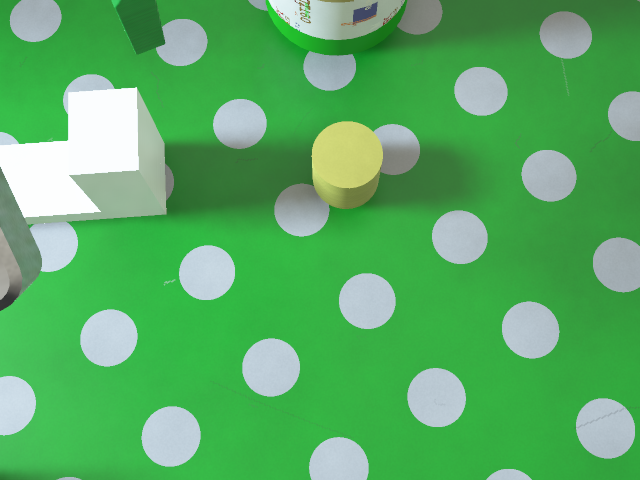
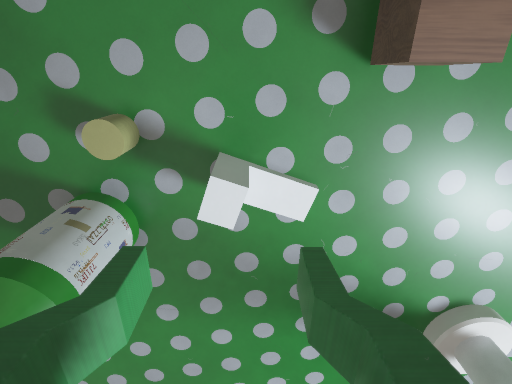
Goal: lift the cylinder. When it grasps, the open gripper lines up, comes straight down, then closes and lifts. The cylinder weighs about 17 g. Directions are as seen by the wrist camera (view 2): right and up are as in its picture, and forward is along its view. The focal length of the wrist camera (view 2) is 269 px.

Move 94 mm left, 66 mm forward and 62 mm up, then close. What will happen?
The fingers miss it, and close on air.

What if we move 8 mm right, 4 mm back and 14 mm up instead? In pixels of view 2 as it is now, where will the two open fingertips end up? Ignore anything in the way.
(164, 236) and (319, 236)

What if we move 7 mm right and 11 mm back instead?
(157, 275) and (322, 275)

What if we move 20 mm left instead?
(102, 268) and (251, 268)

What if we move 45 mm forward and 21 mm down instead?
(179, 282) and (286, 282)

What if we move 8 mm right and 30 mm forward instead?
(186, 252) and (303, 252)

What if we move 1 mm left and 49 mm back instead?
(60, 327) and (324, 326)

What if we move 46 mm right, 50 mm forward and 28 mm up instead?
(258, 197) and (360, 198)
